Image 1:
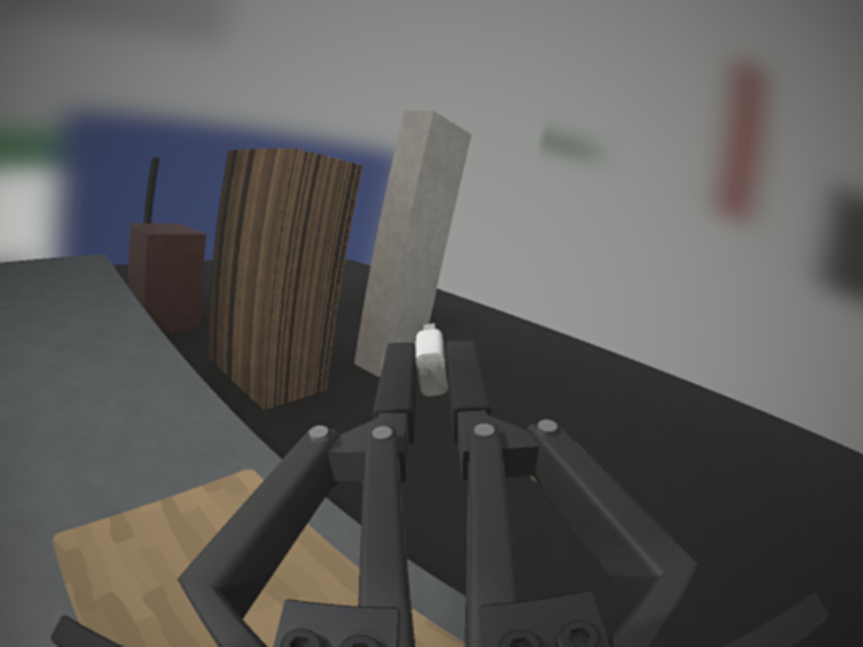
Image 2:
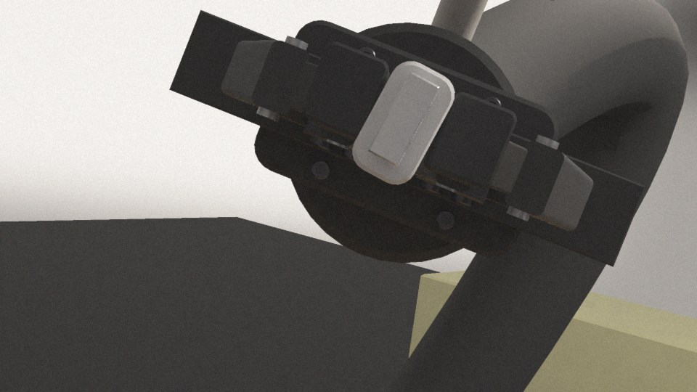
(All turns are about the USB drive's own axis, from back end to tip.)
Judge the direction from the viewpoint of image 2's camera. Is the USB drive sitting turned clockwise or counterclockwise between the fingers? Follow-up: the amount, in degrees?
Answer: clockwise, 7°

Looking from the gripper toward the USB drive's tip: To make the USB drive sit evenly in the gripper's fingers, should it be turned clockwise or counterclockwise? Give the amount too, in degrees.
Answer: clockwise, 7°

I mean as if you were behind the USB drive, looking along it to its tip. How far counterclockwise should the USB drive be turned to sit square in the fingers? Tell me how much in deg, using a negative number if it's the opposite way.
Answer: -7

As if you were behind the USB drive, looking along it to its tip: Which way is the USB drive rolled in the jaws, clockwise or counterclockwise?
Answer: counterclockwise
